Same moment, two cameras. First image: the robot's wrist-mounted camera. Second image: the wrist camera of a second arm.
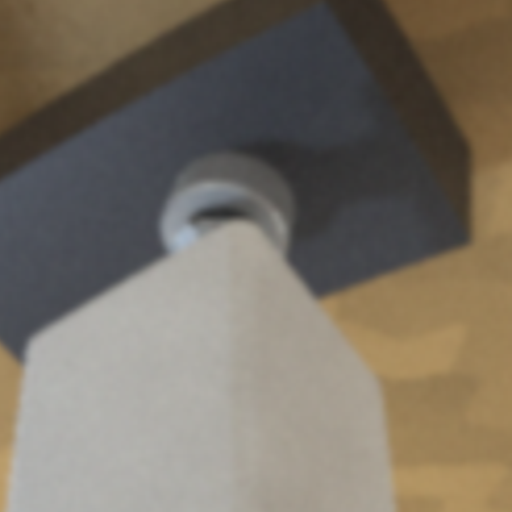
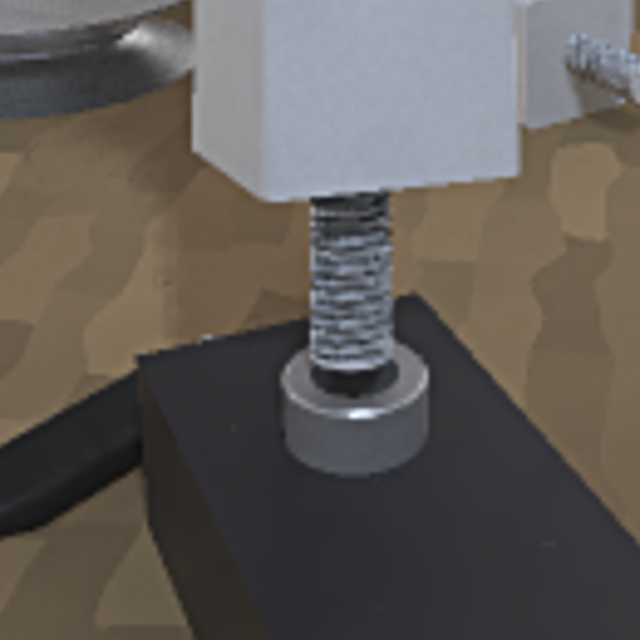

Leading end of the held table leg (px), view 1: (208, 249)
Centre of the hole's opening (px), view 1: (222, 237)
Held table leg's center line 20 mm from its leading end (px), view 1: (208, 346)
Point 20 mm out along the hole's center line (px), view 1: (191, 334)
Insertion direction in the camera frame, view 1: [0.20, -0.77, 0.61]
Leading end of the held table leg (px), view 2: (351, 357)
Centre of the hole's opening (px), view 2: (355, 372)
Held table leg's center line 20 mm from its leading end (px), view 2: (350, 191)
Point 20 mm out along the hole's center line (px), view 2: (352, 221)
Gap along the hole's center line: 0.30 cm
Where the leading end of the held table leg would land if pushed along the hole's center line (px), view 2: (351, 378)
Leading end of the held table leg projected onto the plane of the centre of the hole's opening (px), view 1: (212, 236)

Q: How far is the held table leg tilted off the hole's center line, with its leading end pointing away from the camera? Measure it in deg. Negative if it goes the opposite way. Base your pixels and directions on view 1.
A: 5.1

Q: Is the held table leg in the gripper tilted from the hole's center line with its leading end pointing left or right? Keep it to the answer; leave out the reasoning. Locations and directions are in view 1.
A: Left

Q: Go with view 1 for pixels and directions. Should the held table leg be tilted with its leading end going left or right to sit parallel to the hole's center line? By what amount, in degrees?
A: Right, 10.7 degrees

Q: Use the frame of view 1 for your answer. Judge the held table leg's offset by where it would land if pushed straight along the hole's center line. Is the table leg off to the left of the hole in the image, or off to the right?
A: It's off to the left.

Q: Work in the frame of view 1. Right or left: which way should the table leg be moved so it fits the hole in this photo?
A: right
